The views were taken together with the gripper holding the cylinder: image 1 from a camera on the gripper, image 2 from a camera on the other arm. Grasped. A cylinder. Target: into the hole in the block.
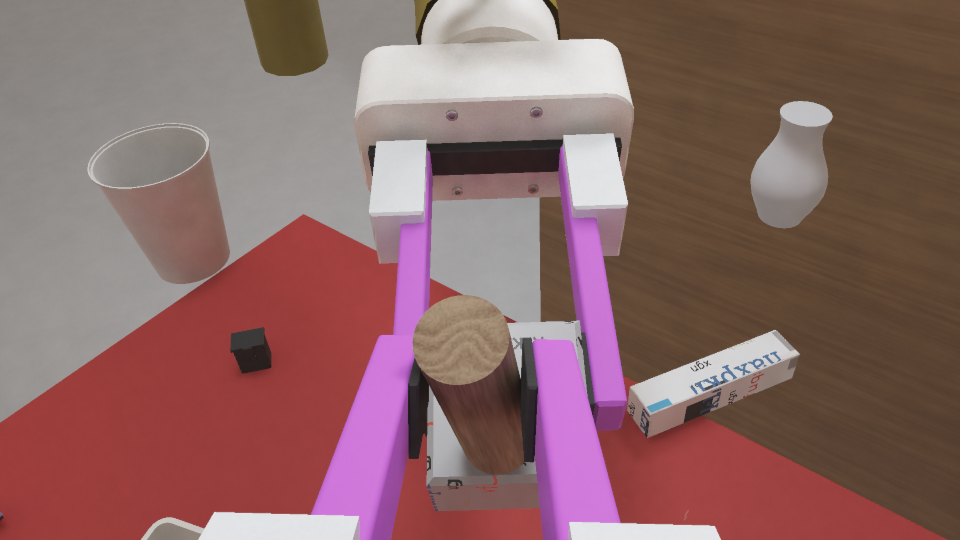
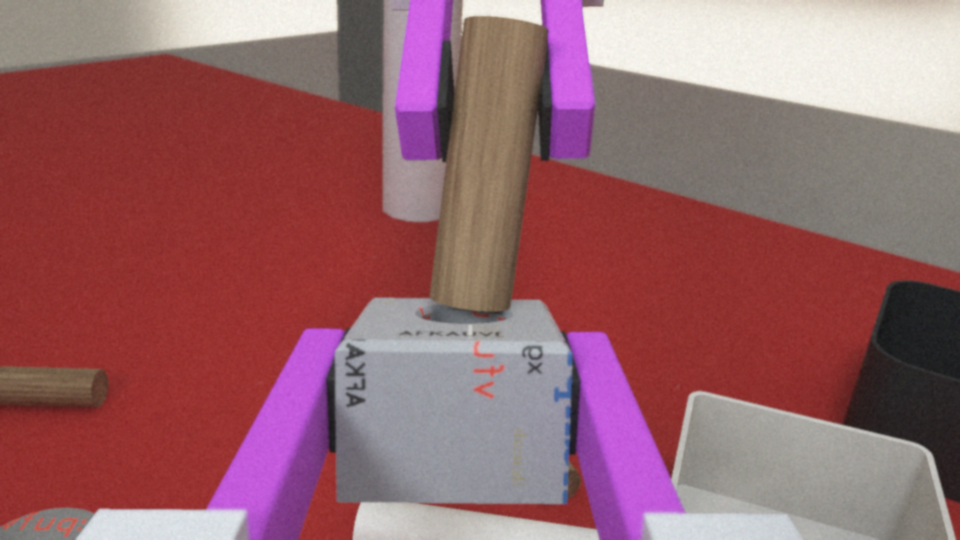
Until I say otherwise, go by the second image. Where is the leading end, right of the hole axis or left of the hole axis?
right

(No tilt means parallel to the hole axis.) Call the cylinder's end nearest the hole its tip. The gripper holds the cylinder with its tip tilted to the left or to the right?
The tip is tilted to the left.

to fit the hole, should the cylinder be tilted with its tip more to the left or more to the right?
right

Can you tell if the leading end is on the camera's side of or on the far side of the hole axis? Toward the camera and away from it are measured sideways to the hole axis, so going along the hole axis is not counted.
far side

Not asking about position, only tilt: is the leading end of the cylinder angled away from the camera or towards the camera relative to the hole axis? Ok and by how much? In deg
away, 1°

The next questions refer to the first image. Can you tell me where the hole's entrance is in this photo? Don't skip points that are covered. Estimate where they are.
(502, 411)

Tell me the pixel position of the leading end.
(497, 438)

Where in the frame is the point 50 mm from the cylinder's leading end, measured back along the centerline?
(473, 373)

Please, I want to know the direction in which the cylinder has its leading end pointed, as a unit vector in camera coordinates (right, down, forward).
[0.13, 0.51, 0.85]

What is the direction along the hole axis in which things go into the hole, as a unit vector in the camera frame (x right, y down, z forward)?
[0.02, 0.51, 0.86]

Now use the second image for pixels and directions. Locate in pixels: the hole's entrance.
(464, 313)

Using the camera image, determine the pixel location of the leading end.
(470, 301)

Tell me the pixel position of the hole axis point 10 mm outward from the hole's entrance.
(464, 273)

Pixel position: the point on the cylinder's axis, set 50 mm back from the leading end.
(495, 105)

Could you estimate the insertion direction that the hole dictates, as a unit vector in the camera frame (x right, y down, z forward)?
[-0.02, 0.99, 0.13]

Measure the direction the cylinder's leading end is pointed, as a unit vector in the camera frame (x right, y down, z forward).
[-0.13, 0.98, 0.14]

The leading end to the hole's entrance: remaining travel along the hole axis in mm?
1.3 mm

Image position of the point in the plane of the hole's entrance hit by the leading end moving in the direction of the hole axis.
(470, 306)

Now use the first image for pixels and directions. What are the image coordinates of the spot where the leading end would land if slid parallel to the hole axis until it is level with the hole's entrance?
(497, 440)

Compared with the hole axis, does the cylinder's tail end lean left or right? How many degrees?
left, 6°

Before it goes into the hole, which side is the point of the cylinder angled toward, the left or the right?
It's angled toward the right.

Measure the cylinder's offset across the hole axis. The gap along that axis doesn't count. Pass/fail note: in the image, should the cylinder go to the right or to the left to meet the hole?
To the right

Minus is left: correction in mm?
1.2 mm
